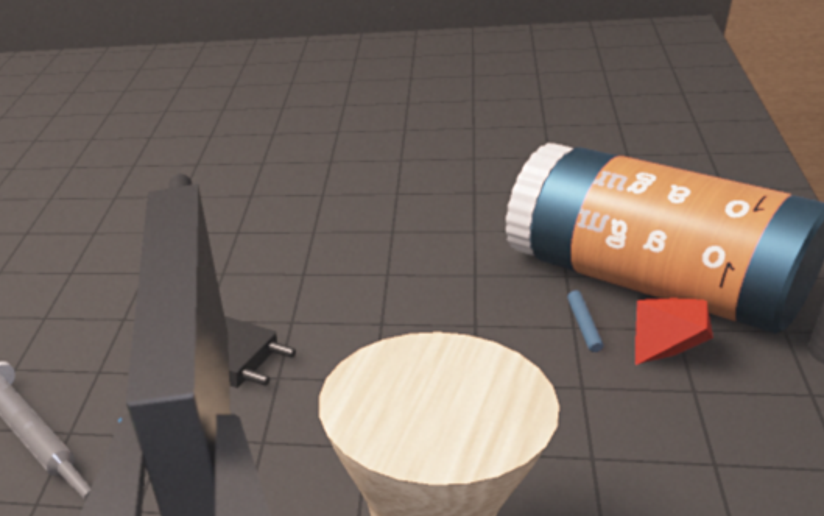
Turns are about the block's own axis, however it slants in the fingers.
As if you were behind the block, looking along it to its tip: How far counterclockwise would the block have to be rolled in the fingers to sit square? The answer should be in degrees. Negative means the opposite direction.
-9.6
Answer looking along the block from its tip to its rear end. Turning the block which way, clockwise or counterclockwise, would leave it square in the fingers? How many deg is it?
9.6 degrees counterclockwise
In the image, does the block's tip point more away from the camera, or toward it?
Away
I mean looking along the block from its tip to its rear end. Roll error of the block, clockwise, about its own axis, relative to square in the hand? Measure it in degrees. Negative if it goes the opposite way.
9.6
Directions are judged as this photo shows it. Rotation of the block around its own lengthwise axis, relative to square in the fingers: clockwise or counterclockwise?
Counterclockwise
